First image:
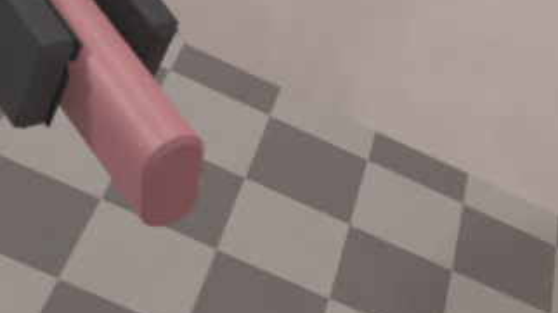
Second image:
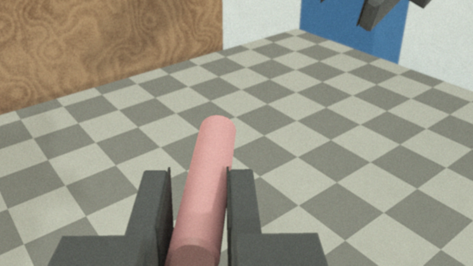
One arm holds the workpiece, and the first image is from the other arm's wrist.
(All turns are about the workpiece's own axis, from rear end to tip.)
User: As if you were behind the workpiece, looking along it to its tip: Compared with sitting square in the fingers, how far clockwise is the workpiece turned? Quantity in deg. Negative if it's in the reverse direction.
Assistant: 14.1
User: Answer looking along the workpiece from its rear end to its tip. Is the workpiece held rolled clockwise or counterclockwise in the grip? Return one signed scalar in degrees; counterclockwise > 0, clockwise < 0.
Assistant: -14.1
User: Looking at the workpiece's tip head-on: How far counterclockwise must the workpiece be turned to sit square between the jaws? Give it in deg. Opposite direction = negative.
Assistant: -14.1
